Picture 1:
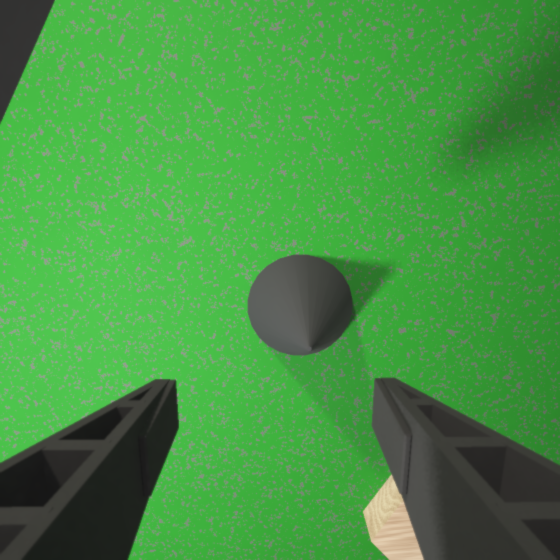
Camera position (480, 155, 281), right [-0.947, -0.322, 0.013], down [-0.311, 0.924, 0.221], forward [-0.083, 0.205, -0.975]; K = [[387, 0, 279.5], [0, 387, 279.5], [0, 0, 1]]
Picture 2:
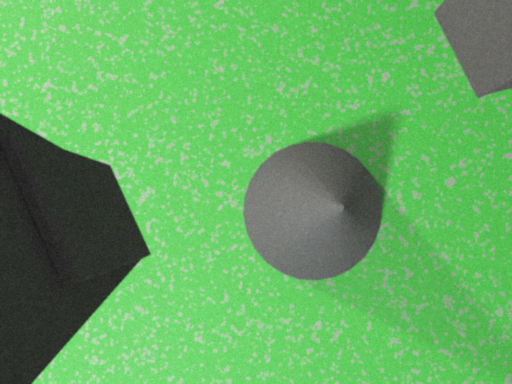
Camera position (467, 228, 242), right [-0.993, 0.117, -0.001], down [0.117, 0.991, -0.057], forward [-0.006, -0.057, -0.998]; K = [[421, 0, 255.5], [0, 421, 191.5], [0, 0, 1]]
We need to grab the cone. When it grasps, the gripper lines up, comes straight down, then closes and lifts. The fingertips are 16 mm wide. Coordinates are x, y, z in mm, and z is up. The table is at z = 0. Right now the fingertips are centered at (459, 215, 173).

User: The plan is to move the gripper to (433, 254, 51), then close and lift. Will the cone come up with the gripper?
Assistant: No.

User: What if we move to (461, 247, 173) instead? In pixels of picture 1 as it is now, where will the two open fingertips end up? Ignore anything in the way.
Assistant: (144, 487) and (329, 485)

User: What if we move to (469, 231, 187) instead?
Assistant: (114, 473) and (330, 471)
